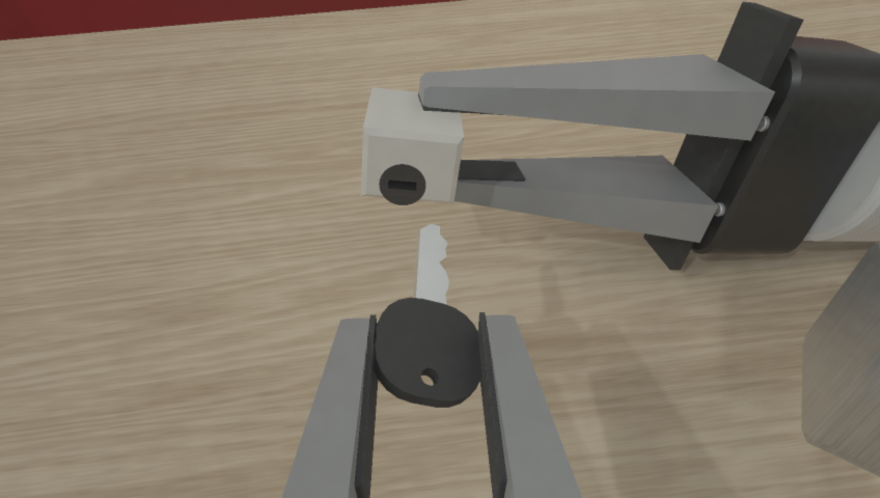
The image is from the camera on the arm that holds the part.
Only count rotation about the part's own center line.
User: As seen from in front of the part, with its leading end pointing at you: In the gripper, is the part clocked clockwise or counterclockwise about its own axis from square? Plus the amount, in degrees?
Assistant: counterclockwise, 19°
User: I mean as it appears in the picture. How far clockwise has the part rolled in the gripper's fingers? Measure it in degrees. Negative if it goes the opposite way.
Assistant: 19
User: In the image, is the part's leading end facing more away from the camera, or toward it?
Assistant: away
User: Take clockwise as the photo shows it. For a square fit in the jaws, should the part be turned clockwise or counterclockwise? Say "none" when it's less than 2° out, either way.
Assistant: counterclockwise
